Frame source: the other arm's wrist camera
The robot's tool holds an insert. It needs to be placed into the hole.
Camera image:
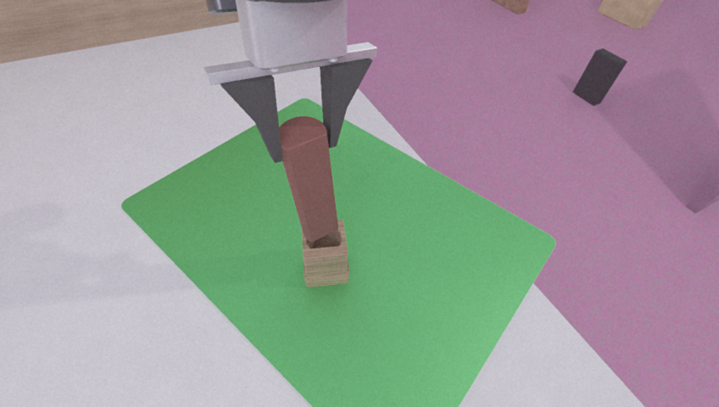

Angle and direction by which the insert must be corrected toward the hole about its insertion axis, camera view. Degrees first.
22° clockwise

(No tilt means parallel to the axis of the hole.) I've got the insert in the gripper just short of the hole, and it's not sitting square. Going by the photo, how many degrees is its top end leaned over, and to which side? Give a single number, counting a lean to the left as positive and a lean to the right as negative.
4°

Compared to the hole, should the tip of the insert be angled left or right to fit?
Left.

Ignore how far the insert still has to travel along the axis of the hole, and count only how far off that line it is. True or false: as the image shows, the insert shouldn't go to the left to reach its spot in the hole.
True

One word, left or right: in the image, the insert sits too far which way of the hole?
left

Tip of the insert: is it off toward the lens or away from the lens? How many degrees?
Away from the lens, 5°
